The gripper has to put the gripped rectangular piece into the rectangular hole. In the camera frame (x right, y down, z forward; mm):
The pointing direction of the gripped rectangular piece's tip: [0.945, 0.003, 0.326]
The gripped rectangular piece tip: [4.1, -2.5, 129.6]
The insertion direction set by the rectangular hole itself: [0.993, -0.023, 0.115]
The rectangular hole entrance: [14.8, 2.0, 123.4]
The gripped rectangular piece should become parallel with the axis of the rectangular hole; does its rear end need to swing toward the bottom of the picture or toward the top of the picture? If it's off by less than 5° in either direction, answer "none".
none
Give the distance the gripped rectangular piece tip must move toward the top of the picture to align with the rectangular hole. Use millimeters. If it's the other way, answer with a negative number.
-4.8
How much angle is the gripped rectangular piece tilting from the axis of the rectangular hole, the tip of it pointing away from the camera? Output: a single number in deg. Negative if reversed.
+12
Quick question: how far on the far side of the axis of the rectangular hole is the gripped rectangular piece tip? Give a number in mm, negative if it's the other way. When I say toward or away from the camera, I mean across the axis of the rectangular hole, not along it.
+7.5
